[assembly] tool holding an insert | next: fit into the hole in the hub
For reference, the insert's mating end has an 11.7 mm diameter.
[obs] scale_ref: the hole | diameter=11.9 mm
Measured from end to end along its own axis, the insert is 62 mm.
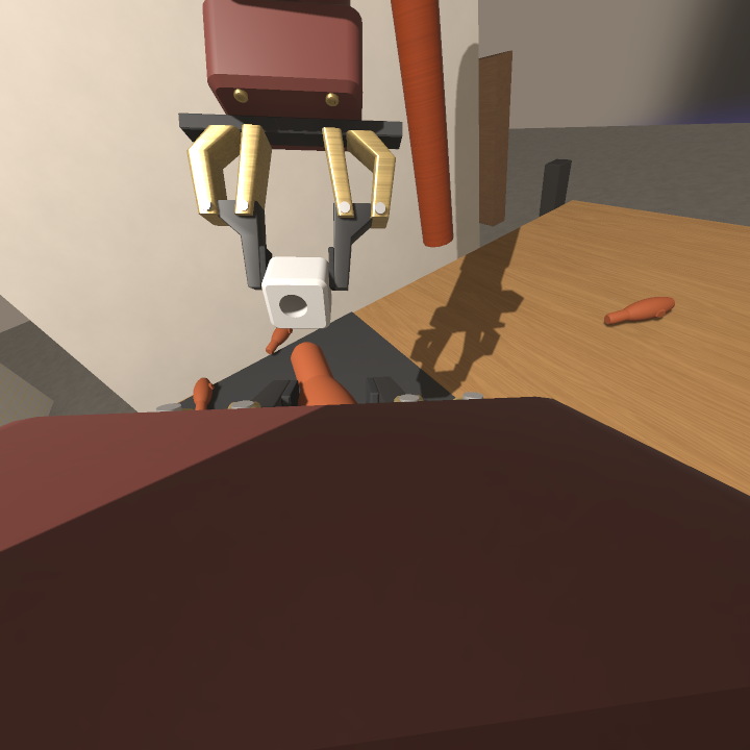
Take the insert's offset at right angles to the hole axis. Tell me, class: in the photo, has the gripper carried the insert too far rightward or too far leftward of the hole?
It has carried it too far rightward.
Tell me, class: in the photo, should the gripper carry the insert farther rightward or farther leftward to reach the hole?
It should carry it farther leftward.
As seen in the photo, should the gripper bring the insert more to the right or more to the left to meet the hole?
It should bring it more to the left.
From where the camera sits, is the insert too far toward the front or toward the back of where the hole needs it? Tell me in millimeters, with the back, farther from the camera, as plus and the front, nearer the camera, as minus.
-4.5 mm
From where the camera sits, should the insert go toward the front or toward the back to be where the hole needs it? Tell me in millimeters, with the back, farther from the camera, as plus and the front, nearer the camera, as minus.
+4.5 mm
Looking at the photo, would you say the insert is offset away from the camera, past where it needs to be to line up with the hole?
No
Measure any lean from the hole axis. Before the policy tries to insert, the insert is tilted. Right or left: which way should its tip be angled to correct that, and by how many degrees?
Right, 18 degrees
